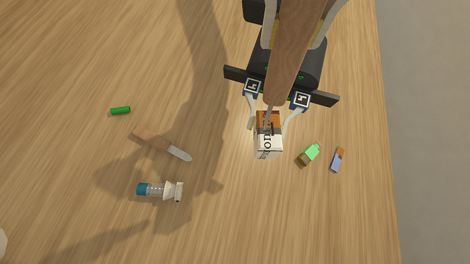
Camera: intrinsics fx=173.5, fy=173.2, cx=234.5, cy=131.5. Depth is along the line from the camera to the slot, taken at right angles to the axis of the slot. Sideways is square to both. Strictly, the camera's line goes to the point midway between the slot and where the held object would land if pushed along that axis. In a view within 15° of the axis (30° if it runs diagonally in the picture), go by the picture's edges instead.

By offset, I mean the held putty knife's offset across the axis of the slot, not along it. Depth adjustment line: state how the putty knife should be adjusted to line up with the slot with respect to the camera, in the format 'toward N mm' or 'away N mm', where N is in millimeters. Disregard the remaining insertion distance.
away 6.2 mm
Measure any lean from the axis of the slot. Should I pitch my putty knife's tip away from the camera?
Yes.
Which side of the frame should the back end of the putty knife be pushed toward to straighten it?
Right
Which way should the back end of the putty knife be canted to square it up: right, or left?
It should be canted right.
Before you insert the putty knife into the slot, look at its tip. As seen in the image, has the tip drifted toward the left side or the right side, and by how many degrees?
The right side, 3 degrees
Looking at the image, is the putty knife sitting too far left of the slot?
Yes
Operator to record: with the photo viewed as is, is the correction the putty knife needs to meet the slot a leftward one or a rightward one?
Rightward
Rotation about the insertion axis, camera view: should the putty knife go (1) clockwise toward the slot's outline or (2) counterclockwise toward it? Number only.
2
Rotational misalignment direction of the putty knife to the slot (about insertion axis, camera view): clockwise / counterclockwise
clockwise
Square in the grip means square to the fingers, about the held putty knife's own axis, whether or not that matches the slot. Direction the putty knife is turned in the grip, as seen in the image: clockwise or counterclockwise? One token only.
clockwise
